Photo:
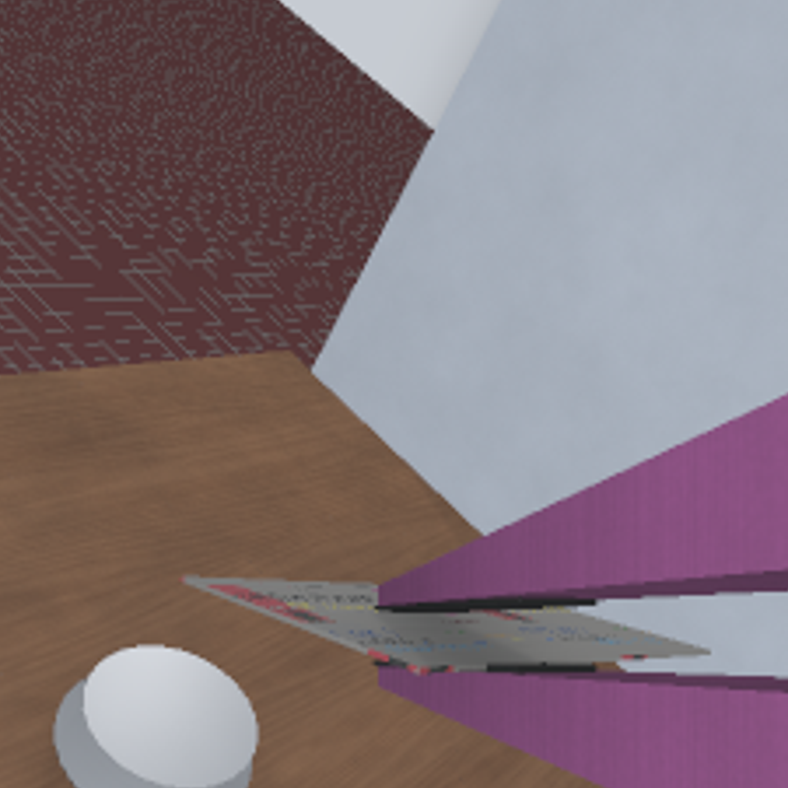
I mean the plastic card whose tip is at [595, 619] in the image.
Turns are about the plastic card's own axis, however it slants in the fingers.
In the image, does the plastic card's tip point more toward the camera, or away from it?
Away
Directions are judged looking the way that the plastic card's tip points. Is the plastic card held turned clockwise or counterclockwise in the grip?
Clockwise
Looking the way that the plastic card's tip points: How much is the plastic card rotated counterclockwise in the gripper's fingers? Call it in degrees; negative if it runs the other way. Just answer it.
-15.0
